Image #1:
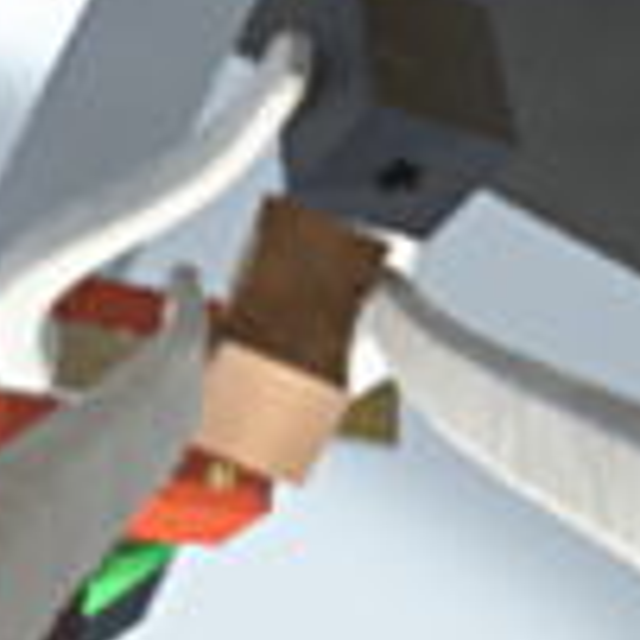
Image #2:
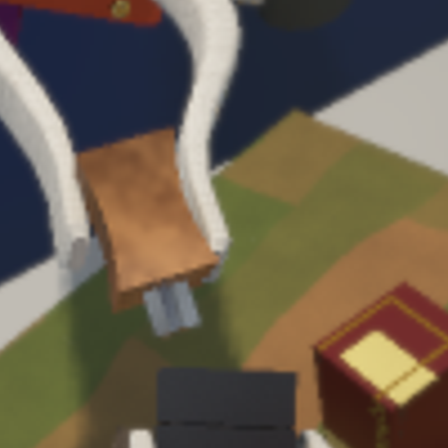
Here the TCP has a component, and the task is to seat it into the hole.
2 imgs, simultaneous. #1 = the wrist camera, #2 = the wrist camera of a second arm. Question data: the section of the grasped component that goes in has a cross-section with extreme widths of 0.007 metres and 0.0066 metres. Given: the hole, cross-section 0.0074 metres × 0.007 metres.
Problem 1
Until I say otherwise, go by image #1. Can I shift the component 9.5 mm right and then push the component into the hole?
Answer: No. Tilt the component's rear end 17° right and 12° away from the camera, pivoting on its leading end. Roll it 14° clockwise, as seen from its rear end. Then make that move, and slide it straight in.
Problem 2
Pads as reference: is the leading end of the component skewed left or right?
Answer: right
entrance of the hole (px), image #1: (400, 177)
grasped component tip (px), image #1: (322, 225)
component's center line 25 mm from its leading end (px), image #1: (264, 393)
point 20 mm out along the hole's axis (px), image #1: (422, 324)
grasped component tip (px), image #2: (177, 331)
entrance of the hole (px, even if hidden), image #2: (230, 373)
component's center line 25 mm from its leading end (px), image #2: (125, 177)
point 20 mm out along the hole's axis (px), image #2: (234, 245)
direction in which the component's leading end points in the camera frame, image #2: [0.31, 0.94, -0.15]
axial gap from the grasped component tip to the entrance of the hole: 5.7 mm
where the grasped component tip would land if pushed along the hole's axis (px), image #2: (176, 369)
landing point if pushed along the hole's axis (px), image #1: (318, 186)
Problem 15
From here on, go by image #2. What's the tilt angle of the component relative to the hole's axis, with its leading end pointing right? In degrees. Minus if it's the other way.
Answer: 21
